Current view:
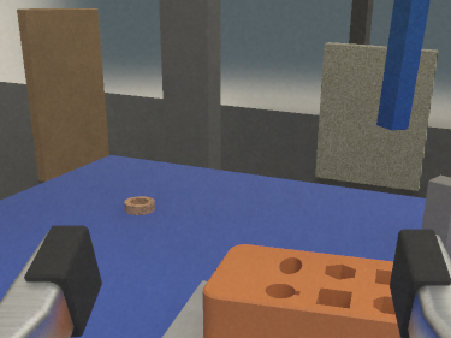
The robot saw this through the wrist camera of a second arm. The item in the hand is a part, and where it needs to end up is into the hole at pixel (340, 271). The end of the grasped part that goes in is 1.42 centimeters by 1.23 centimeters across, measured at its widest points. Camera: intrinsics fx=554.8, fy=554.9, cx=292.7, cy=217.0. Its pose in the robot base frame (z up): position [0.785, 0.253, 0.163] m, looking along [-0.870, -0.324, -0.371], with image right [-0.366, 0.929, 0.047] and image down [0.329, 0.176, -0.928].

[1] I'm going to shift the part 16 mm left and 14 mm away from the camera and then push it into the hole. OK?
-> No. Swing the part's back end 2 degrees left and 7 degrees away from the camera, pivoting on its tip. Then make that move, and push it straight in.
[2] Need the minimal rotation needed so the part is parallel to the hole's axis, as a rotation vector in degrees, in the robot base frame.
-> [4, -7, 0]
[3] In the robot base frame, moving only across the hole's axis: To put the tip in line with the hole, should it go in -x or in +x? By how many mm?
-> -x, 10 mm
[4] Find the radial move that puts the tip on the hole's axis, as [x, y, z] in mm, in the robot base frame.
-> [-10.5, -18.8, 0.0]
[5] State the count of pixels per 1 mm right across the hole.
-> 2.1
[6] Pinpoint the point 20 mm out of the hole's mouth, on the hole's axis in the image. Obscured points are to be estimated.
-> [343, 232]
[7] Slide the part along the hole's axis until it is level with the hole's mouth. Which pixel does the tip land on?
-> [373, 290]
